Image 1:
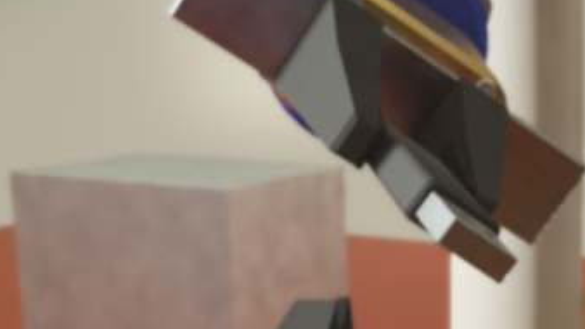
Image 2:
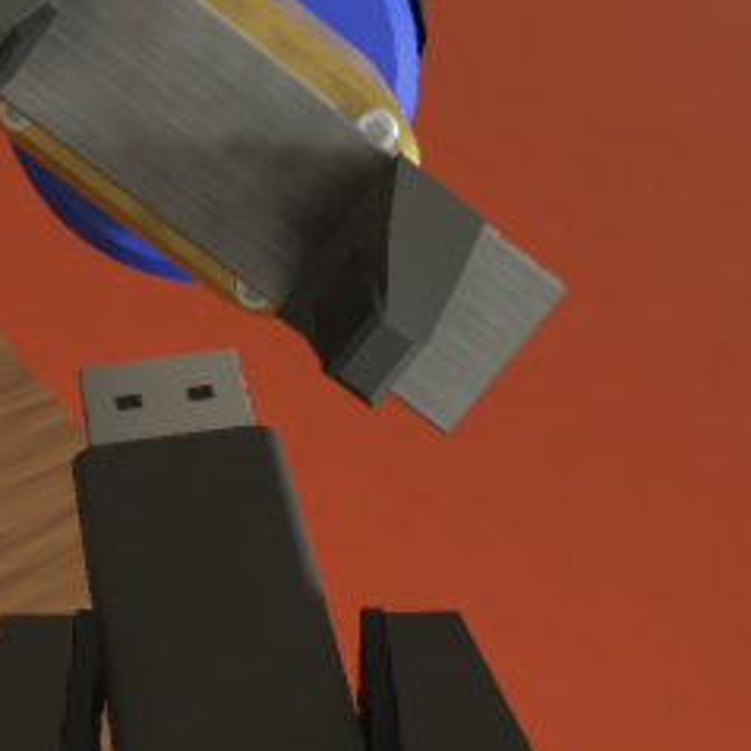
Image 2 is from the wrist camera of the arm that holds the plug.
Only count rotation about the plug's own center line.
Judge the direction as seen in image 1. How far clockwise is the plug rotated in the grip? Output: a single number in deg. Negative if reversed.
3
